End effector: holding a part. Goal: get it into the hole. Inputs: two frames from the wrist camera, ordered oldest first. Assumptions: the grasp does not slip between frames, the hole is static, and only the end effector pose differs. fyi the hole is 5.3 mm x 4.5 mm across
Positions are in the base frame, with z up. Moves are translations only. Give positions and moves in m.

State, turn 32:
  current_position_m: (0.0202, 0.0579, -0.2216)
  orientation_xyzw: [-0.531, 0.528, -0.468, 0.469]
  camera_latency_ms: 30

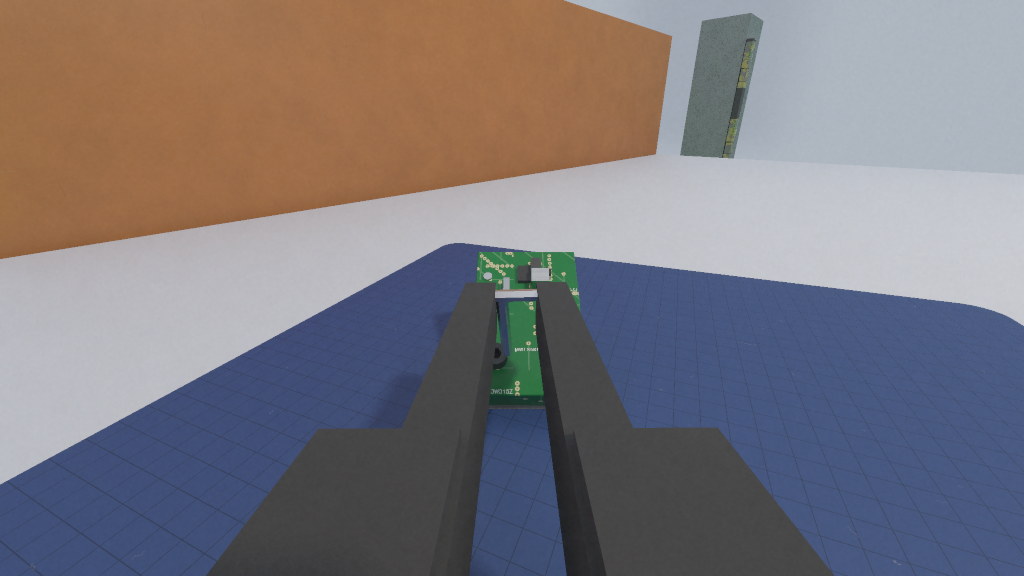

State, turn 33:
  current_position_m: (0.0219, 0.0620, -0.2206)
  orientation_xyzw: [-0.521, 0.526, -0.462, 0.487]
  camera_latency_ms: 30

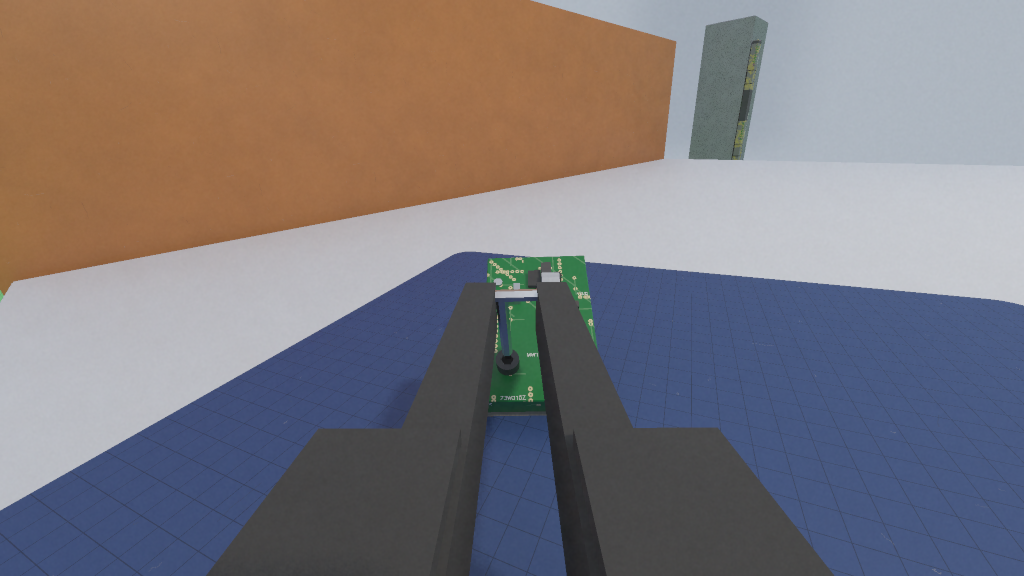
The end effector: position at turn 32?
(0.0202, 0.0579, -0.2216)
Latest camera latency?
30 ms
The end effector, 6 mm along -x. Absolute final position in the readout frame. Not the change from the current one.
(0.0159, 0.0620, -0.2206)
